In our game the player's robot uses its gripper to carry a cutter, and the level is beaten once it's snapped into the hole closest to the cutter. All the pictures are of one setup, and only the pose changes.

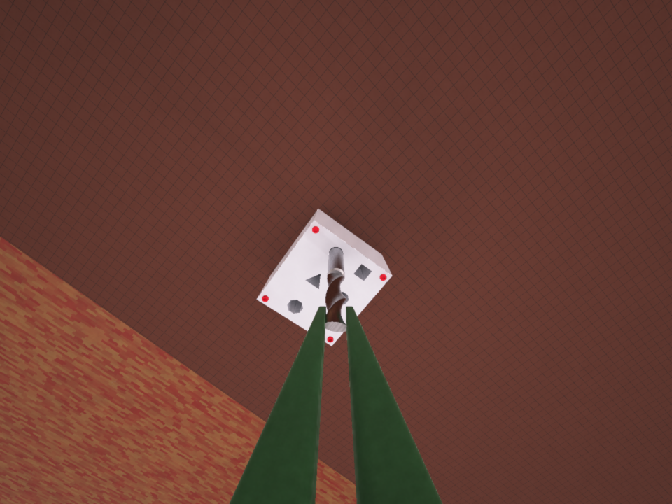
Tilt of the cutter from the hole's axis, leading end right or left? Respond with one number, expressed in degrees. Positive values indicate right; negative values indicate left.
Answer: 0
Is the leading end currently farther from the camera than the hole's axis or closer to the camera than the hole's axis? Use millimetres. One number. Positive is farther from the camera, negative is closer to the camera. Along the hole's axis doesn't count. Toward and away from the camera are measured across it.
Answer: 0.0

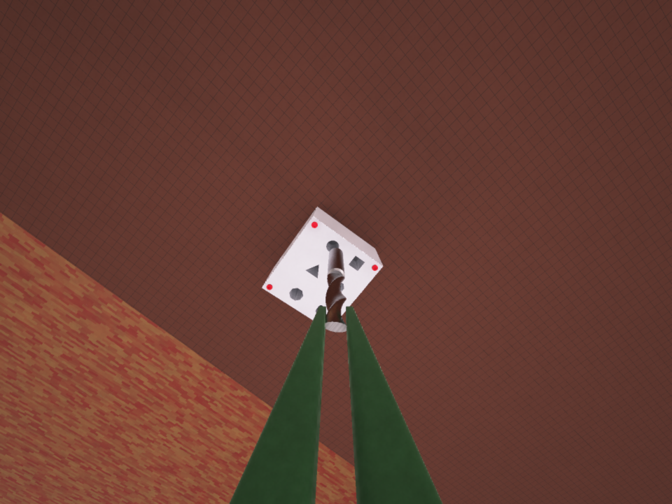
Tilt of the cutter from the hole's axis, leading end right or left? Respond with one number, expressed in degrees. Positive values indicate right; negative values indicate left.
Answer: 0
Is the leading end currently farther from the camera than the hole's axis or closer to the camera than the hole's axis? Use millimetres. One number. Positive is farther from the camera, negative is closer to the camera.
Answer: -2.3

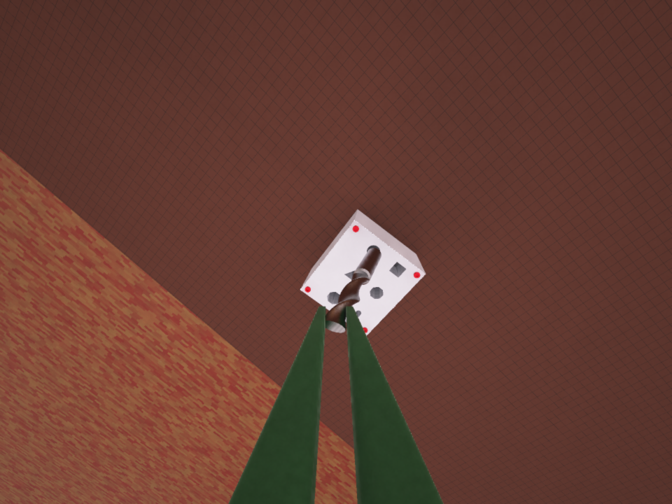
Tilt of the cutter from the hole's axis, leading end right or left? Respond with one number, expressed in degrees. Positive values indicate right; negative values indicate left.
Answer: 11
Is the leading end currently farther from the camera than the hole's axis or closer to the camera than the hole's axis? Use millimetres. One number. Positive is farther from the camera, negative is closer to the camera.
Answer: -5.7
